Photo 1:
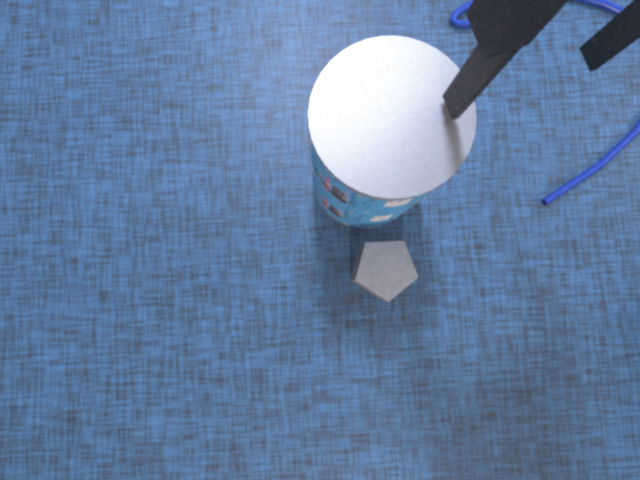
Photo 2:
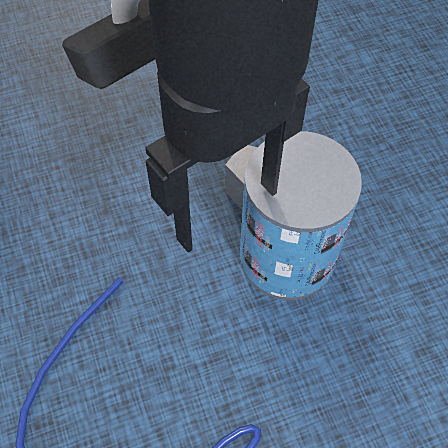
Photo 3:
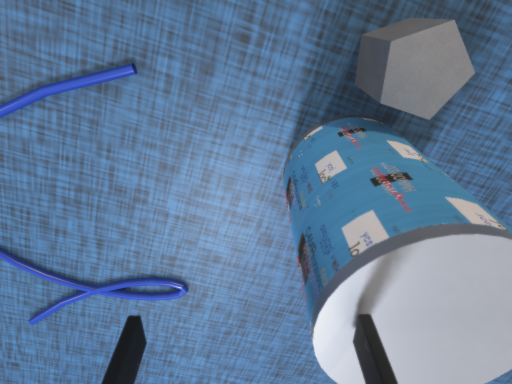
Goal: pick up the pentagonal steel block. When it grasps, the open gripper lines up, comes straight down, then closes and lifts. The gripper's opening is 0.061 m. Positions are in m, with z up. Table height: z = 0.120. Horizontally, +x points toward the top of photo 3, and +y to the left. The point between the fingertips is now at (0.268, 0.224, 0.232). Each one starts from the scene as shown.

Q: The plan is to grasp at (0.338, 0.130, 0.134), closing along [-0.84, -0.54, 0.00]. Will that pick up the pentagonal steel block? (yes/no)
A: no

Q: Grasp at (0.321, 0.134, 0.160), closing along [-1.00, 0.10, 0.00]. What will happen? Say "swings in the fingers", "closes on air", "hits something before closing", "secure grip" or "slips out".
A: hits something before closing
